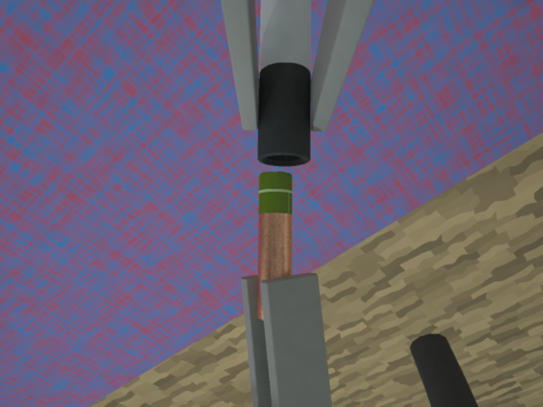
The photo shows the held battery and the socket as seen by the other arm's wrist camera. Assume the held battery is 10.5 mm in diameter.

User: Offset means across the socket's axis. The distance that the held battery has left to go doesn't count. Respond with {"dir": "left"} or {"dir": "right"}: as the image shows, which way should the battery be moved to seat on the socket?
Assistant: {"dir": "right"}

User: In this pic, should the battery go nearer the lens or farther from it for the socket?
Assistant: Nearer
